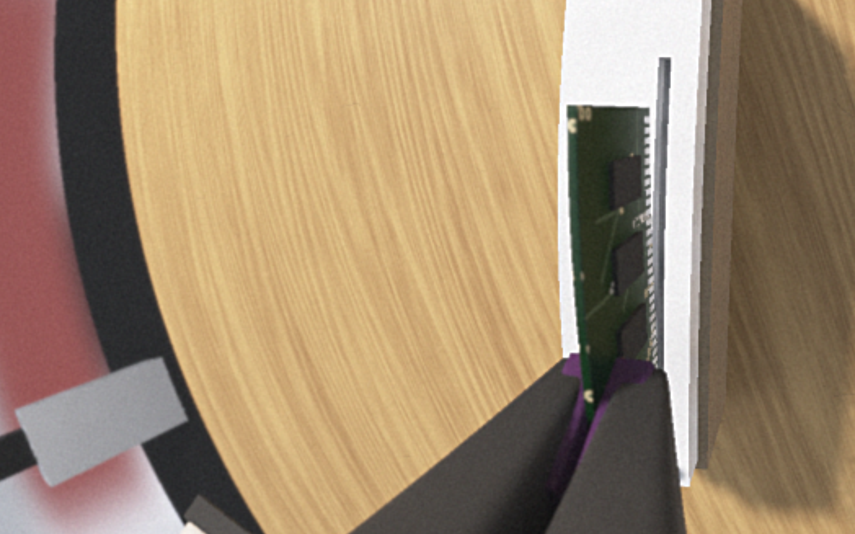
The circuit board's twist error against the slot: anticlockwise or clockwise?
The twist error is anticlockwise.

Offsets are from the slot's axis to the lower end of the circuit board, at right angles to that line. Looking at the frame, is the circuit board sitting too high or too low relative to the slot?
Too low

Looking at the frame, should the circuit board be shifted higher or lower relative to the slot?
Higher

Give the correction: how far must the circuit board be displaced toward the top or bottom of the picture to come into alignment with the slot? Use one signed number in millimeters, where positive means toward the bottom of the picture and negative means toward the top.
-10.4 mm

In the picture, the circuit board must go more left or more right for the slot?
More left

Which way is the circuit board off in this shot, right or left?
It's off to the right.
